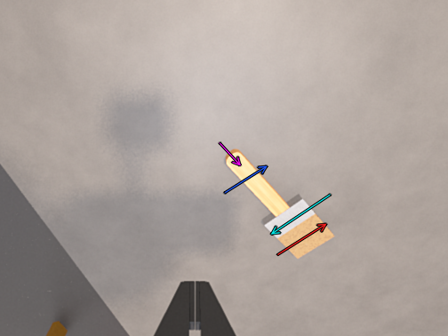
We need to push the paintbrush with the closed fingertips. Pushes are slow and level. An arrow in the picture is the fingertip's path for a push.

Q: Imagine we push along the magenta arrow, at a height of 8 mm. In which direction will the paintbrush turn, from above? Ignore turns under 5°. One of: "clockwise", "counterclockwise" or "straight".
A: straight
